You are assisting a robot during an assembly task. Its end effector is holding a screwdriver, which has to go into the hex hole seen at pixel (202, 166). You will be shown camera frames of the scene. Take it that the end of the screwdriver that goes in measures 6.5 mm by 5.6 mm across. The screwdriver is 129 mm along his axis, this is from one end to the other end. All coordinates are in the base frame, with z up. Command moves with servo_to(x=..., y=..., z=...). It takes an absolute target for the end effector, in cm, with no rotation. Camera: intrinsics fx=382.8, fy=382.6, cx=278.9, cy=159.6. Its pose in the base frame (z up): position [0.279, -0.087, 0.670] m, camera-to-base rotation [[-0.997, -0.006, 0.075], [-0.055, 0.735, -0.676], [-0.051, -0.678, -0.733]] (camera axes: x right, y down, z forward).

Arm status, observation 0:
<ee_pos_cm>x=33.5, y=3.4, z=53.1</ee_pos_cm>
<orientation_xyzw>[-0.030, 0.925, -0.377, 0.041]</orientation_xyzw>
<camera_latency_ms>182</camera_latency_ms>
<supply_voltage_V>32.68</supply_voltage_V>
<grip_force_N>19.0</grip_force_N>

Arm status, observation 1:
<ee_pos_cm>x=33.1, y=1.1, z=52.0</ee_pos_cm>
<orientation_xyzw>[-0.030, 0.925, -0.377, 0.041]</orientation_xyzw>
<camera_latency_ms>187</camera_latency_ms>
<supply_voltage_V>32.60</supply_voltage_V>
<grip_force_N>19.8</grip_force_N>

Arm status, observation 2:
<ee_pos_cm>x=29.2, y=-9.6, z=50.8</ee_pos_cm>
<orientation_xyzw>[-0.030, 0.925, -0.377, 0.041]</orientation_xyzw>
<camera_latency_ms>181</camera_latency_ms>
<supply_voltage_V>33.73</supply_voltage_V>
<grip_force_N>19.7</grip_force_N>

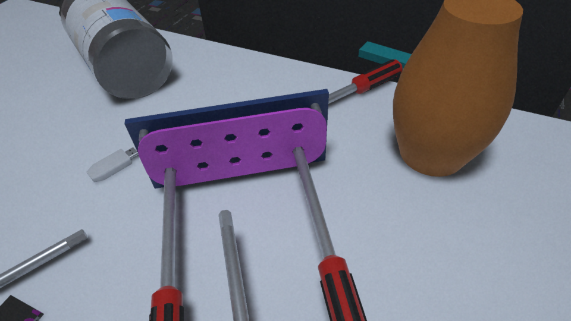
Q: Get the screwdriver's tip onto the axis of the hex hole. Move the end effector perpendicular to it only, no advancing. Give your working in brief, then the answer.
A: Now at x=29.2, y=-9.6, z=50.8
Move by x=1.1, y=0.3, z=-0.8
x: 29.2 + 1.1 = 30.3
y: -9.6 + 0.3 = -9.3
z: 50.8 - 0.8 = 50.0
=> servo_to(x=30.3, y=-9.3, z=50.0)
